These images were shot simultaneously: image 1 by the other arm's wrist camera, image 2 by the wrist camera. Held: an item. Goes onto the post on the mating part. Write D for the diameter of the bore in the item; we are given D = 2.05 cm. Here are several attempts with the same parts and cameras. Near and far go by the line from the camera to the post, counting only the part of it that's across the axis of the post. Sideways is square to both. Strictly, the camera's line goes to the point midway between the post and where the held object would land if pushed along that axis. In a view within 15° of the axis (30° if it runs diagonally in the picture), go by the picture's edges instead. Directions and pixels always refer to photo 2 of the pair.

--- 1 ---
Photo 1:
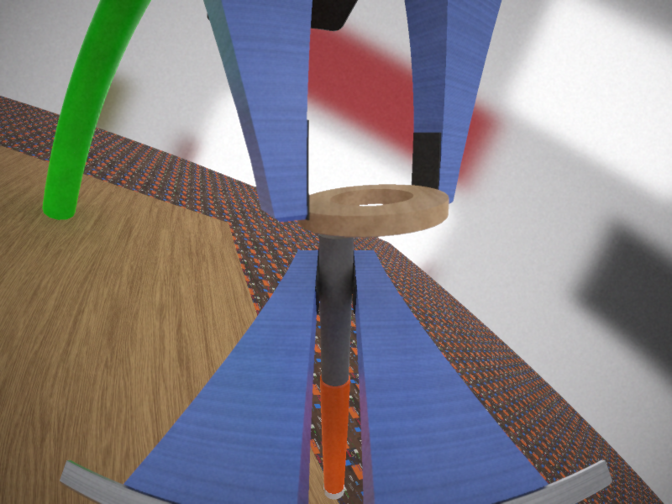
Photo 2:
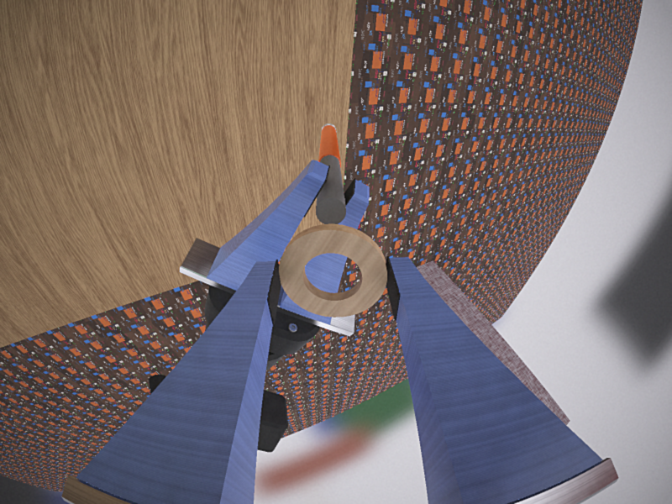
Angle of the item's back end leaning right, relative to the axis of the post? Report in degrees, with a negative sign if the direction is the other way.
-6
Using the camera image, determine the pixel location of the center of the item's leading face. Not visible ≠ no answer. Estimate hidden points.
(333, 270)

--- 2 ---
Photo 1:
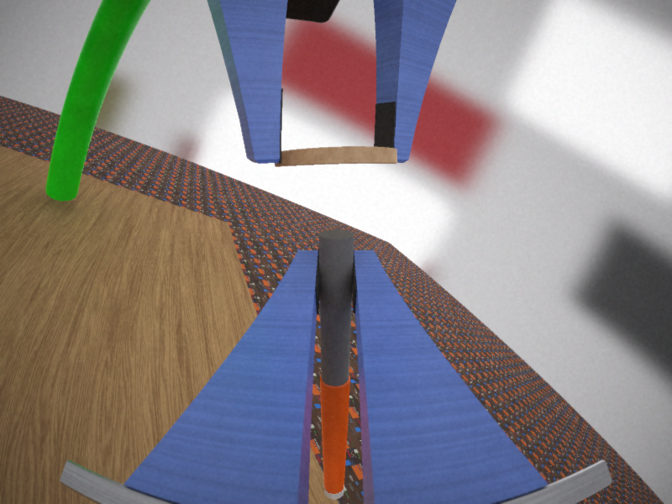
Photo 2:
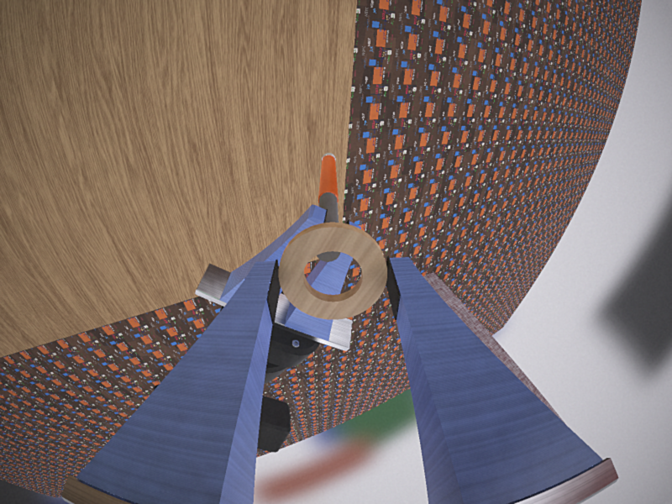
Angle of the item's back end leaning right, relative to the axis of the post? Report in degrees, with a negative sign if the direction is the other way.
-1
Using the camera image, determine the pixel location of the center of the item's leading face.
(332, 271)

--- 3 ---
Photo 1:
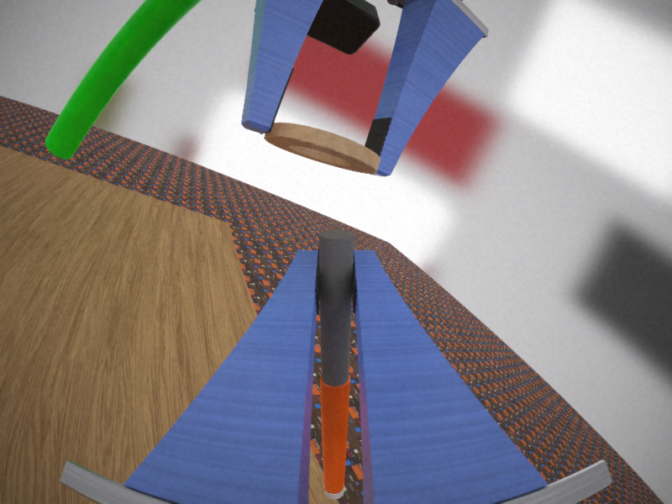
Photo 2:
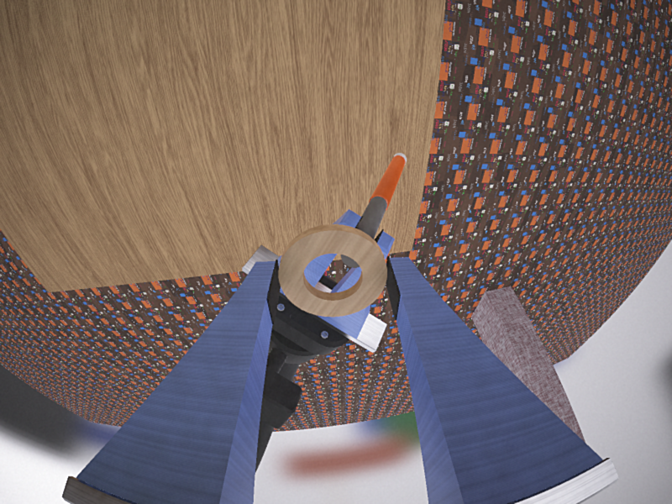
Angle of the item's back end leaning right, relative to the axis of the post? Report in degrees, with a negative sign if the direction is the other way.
18
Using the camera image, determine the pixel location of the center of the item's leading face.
(332, 270)

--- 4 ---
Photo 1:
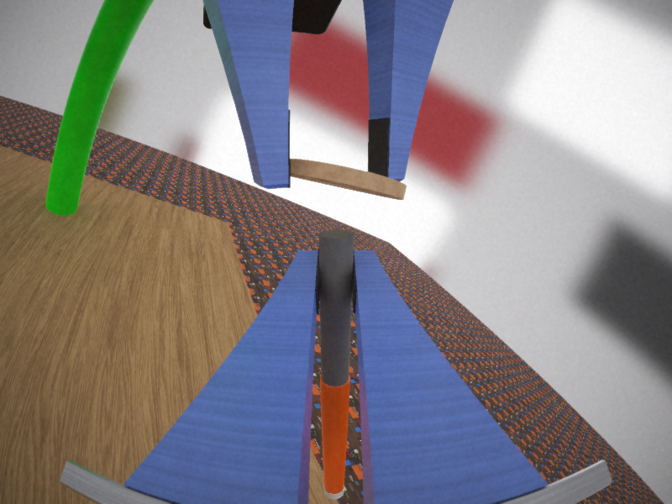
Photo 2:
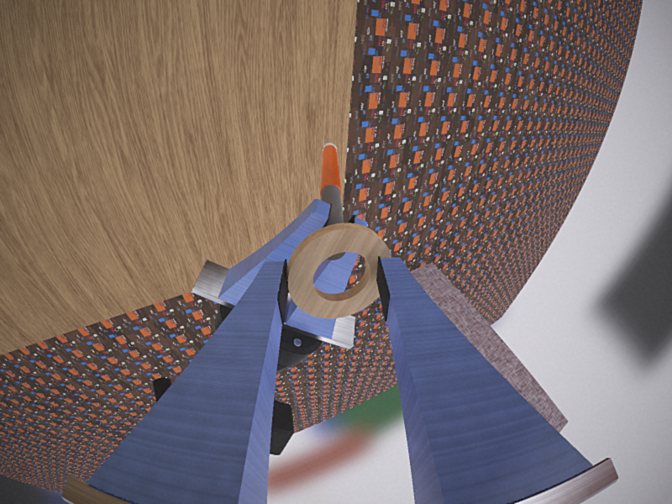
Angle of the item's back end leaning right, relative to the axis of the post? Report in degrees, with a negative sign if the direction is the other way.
14
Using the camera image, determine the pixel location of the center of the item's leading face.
(338, 270)
